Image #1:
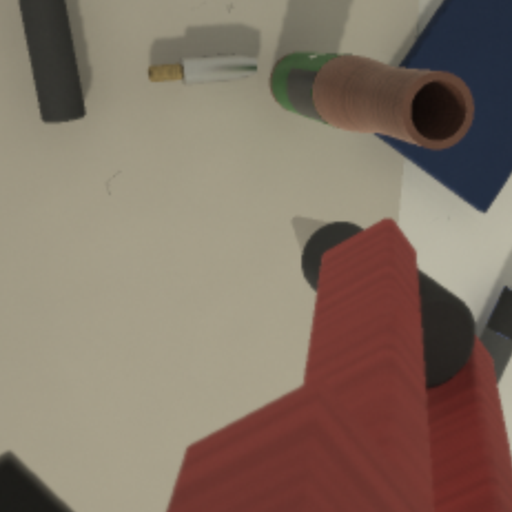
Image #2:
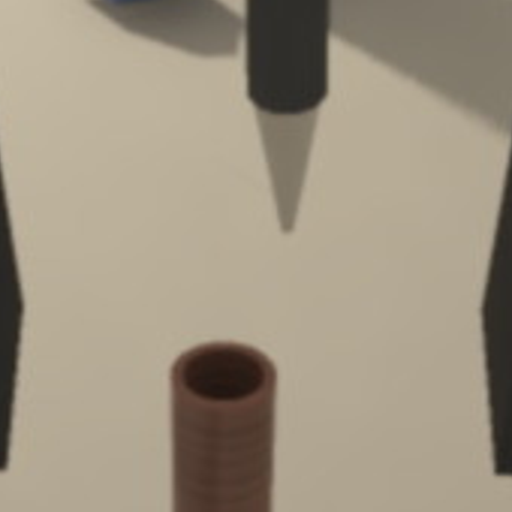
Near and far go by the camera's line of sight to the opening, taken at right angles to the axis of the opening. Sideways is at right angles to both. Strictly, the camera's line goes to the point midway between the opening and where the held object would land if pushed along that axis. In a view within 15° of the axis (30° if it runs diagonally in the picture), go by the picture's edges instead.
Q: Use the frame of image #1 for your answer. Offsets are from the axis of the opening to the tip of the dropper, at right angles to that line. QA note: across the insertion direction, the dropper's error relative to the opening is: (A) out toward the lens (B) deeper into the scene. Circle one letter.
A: A

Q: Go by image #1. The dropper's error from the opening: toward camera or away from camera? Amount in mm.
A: Toward camera, 20.1 mm.

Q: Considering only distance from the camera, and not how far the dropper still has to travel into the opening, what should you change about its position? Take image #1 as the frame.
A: Move it farther from the camera

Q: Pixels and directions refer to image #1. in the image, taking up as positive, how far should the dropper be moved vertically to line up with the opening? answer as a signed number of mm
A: +33.2 mm

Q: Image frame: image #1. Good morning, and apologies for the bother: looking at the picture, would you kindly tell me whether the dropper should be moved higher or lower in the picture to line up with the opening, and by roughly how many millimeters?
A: Higher, by 33.2 mm

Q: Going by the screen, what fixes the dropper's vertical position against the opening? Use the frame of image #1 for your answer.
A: Bring it higher

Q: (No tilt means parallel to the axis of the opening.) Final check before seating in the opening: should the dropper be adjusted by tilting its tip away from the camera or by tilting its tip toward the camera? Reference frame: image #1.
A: It should be adjusted by tilting its tip 2° away from the camera.
